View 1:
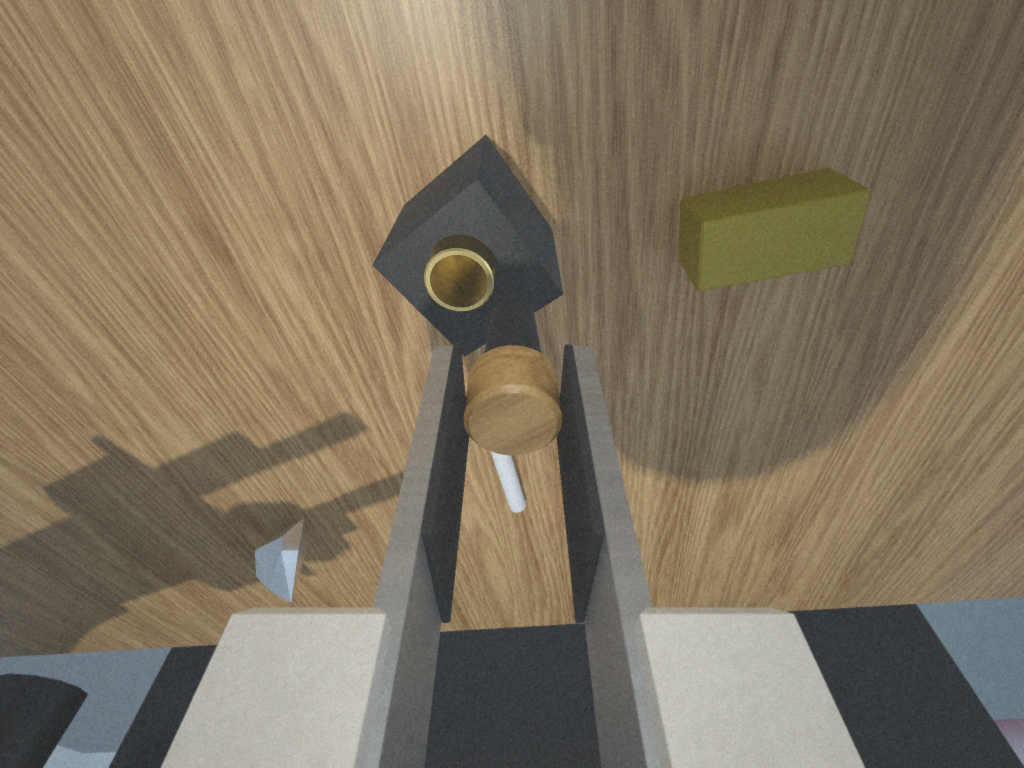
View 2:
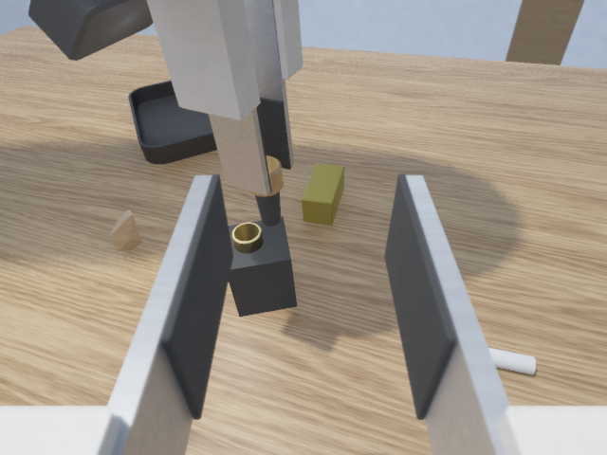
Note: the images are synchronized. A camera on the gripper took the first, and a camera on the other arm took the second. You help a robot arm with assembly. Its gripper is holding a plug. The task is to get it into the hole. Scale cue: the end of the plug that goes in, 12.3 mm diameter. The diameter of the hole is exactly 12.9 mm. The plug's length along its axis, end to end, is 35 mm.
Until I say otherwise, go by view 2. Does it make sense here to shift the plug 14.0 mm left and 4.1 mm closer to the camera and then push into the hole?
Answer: Yes. It's already straight, so go ahead.
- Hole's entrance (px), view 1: (458, 282)
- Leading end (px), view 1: (512, 318)
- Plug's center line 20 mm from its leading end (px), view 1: (512, 371)
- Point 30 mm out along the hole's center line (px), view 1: (443, 364)
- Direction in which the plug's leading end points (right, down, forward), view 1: [0.00, -0.65, 0.76]
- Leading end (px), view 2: (271, 219)
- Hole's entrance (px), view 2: (246, 232)
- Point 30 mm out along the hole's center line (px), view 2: (236, 187)
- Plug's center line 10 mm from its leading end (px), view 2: (269, 205)
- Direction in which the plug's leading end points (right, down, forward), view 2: [0.05, 0.73, 0.68]
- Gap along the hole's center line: 1.7 mm
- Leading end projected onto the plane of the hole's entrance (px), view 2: (271, 221)
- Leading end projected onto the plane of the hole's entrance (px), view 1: (512, 314)

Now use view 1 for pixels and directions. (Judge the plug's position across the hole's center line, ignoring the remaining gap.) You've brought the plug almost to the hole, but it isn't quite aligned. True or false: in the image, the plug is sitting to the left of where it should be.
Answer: False

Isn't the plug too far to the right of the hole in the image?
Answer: Yes
